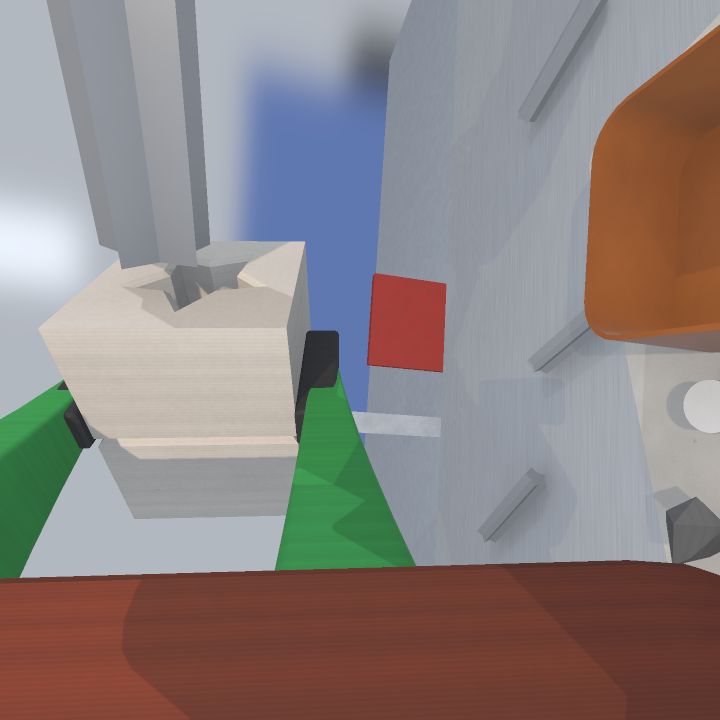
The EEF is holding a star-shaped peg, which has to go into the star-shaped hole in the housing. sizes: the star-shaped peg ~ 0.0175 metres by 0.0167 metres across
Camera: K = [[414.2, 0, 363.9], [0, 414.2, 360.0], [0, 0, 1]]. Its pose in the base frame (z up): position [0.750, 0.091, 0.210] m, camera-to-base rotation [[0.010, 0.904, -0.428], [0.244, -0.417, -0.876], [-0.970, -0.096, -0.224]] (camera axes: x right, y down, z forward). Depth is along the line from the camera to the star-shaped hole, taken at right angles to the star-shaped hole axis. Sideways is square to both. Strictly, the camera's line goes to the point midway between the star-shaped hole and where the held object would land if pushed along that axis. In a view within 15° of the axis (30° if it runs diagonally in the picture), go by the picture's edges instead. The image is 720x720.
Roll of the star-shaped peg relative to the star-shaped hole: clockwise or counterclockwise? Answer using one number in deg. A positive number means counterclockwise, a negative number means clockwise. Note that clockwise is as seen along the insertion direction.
-14
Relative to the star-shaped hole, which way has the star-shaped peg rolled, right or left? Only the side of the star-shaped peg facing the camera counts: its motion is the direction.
Left
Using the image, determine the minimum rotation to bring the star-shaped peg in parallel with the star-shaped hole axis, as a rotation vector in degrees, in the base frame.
[6, 4, 0]
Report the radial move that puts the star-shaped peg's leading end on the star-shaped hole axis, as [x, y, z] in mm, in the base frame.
[-0.6, 0.9, -5.7]
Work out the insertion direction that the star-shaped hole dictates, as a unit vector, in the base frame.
[0.49, -0.85, -0.19]
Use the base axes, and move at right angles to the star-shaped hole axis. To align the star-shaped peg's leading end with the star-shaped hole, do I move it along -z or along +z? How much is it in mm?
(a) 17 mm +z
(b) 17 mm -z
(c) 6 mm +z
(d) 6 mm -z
d
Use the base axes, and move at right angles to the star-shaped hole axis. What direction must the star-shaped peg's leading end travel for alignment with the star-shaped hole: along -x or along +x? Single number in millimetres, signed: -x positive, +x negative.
1
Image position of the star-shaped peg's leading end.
(158, 250)
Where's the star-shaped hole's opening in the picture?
(199, 275)
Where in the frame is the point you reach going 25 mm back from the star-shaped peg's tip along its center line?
(134, 75)
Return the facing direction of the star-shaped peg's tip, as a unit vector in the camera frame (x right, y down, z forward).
[-0.15, 0.82, 0.56]
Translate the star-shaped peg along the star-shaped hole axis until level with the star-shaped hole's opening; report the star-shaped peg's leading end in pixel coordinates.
(165, 277)
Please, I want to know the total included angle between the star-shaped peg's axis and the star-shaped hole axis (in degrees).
7 deg
